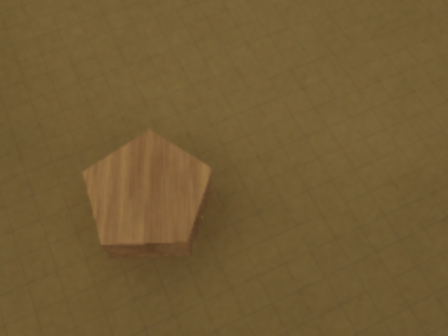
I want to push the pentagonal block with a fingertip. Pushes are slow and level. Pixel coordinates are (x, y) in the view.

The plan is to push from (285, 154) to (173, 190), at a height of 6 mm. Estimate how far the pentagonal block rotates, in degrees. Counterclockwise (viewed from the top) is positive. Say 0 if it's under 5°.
0
